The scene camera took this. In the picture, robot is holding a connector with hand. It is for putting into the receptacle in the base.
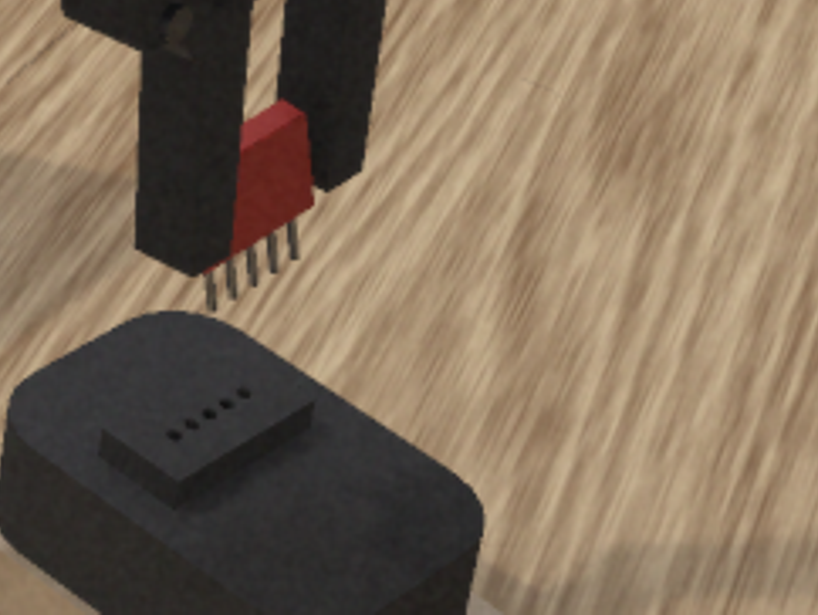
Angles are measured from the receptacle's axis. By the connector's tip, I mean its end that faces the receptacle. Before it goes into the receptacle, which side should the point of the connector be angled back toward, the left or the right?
It should be angled back toward the left.

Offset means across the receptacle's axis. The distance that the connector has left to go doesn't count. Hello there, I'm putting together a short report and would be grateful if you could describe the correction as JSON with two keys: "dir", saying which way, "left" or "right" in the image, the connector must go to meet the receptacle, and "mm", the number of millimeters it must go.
{"dir": "left", "mm": 2.7}

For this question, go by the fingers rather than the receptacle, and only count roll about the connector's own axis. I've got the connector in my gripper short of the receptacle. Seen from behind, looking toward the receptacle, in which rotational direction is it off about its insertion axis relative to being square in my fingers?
Clockwise

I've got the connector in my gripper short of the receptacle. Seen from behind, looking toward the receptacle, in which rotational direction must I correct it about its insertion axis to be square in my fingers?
Counter-clockwise

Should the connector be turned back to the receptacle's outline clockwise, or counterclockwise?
counterclockwise

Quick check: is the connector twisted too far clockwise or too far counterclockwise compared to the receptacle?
clockwise

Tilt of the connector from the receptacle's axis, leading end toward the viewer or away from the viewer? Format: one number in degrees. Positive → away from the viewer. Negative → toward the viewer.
7

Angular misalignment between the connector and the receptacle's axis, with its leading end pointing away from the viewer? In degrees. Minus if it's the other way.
7
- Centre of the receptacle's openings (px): (210, 413)
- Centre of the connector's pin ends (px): (254, 283)
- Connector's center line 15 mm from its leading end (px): (244, 193)
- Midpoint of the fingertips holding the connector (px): (250, 208)
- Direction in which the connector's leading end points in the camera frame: [0.13, 0.84, 0.52]
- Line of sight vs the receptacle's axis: 52°
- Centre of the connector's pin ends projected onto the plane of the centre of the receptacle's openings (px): (230, 416)
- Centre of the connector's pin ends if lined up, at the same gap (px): (233, 280)
